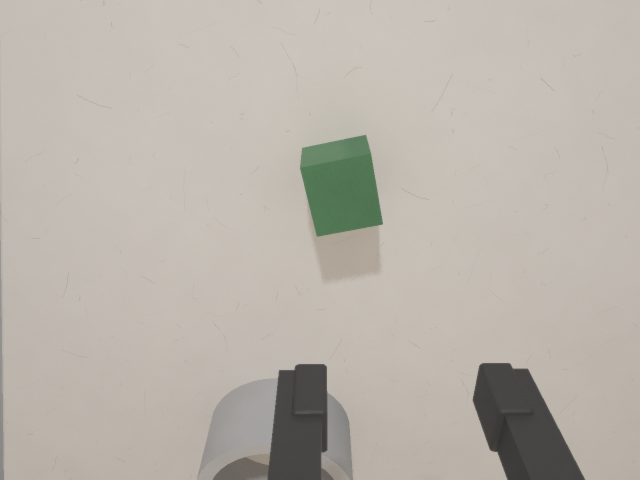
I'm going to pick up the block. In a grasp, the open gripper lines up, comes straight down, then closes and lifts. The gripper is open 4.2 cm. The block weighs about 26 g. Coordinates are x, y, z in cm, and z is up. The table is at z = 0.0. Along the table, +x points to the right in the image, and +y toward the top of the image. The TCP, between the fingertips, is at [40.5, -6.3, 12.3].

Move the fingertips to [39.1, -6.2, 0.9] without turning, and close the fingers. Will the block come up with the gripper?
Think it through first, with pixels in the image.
Open fingertips: [297, 206] and [383, 205]
Their height above the table: 0.9 cm
Way in: clear.
The fingers overlap it by 1.8 cm from their tips.
Width at the pads: 3.2 cm
Once gripped, the pads press on it about 5° from head-on.
Weight: about 26 g
Center of mass: [341, 185], 1.4 cm horizontally from the middle of where it's gripped
The pads can hold that.
Answer: Yes

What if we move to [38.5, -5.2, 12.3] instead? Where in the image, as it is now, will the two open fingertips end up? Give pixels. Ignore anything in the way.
[255, 352] and [409, 351]

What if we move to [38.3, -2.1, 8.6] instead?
[257, 191] and [393, 190]

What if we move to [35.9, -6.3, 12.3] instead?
[166, 382] and [314, 381]
